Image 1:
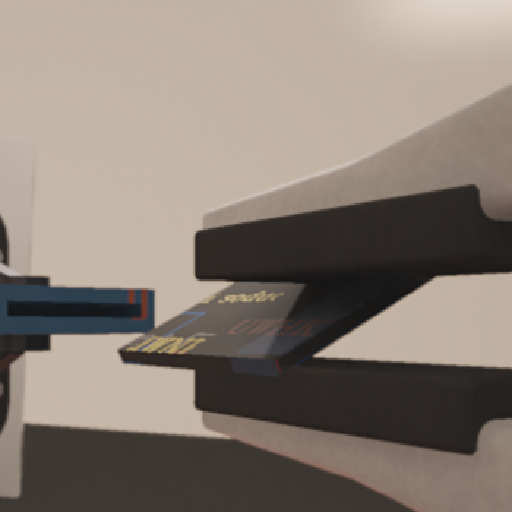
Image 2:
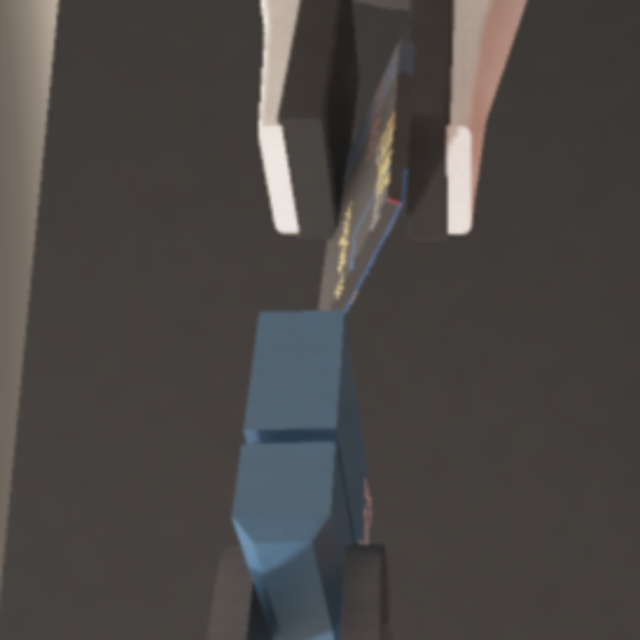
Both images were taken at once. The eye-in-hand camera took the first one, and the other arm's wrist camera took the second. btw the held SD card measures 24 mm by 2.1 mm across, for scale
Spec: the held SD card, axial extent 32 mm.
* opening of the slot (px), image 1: [77, 309]
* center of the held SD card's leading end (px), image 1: [188, 316]
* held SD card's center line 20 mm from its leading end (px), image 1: [284, 316]
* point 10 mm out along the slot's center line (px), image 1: [105, 307]
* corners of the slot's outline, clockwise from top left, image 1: [7, 300], [142, 303], [142, 318], [7, 316]
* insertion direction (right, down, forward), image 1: [-0.40, 0.01, 0.92]
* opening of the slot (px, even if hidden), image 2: [322, 420]
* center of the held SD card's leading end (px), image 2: [356, 276]
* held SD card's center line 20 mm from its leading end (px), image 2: [367, 171]
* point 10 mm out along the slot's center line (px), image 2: [327, 349]
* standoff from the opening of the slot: 26 mm
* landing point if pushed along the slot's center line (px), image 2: [346, 447]
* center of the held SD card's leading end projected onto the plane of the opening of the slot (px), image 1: [100, 322]

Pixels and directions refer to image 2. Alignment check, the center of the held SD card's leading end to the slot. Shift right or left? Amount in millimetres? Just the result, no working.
3 mm left

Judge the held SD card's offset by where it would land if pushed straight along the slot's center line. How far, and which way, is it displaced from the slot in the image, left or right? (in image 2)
3 mm right

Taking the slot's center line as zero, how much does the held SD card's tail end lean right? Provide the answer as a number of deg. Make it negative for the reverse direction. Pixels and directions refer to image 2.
1.7

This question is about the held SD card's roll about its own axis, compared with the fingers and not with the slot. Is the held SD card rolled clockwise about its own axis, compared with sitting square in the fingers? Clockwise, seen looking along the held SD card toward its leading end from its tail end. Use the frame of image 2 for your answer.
no

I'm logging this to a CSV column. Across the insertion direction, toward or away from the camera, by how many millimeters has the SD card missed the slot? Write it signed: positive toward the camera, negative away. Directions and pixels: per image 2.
-4

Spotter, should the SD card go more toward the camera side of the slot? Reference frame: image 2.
Yes

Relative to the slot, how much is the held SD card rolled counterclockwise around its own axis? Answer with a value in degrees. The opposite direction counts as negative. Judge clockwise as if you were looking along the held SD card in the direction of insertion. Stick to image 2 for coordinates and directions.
26.5

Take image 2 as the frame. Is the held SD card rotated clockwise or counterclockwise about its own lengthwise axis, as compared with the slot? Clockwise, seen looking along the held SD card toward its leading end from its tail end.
counterclockwise
